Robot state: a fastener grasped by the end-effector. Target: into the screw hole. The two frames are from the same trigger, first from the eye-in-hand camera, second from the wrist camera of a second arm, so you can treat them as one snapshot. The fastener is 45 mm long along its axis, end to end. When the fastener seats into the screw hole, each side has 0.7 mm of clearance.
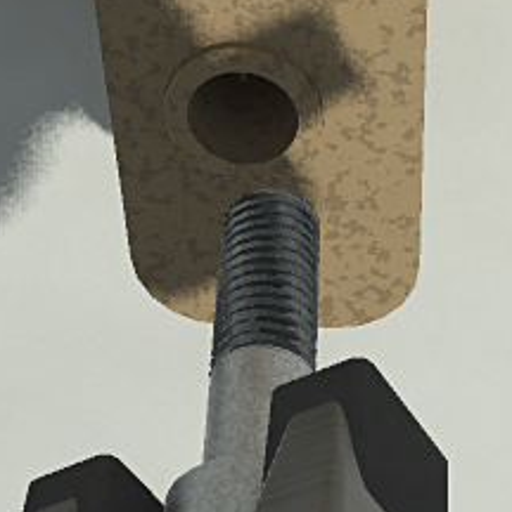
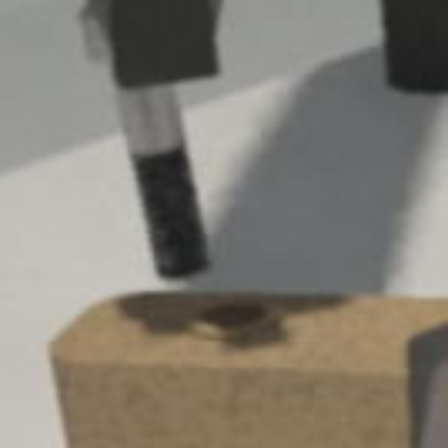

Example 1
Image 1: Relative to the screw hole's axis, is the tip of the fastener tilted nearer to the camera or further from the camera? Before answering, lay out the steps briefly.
If it were straight, the fastener would be seen about 39° from end-on
It's seen about 42° from end-on
Its rear end leans 42 - 39 = 3° further from the camera, so its tip points nearer to the camera
So: Nearer
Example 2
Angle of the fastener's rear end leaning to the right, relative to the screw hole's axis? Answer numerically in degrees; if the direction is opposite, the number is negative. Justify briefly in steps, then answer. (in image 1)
Tip at [272, 222]
30 mm back along its center line: [258, 447]
If it were straight, that would be at [245, 434]
The difference has a component of 14.7 px to the right
At about 11.33 px/mm, that's 14.7 / 11.33 = 1.3 mm
Its rear end leans asin(1.3 / 30) = 2° that way, so its tip points to the left
So: 2
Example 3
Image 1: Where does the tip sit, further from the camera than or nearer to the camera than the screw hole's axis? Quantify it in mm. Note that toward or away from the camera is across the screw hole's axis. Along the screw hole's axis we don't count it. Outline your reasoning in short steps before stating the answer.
Image 1: tip at [272, 222], screw hole at [242, 119]
Image 2: tip at [184, 271], screw hole at [233, 314]
Let g be the gap along the axis, d the offset away from image 1's camera, and s the offset to the right in image 1
s ≈ 4.4 mm
In image 1 it looks 9.7 mm out along the axis: 0.58 g + 0.81 d - 0.02 s = 9.7
In image 2 it looks 8.0 mm out along the axis: 0.94 g + 0.19 d - 0.3 s = 8.0
Solving: g = 8.7 mm, d = 5.8 mm
So: 5.8 mm further
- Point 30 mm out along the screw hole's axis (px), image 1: [212, 314]
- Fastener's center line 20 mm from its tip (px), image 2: [159, 156]
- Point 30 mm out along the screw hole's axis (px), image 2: [210, 141]
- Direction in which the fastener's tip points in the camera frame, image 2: [0.16, 0.87, 0.47]
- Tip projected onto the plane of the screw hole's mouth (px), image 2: [191, 320]
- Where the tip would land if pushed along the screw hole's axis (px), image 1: [278, 170]
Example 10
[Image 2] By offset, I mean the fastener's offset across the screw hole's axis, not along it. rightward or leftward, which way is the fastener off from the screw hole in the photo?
leftward
